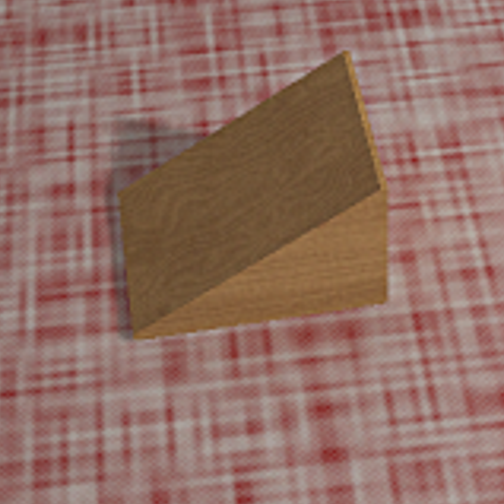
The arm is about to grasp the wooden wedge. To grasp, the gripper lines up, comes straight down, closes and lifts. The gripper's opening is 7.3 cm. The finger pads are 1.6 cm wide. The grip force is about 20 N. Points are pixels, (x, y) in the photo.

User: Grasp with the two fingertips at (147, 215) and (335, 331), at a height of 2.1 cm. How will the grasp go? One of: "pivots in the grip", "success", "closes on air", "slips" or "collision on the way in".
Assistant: slips
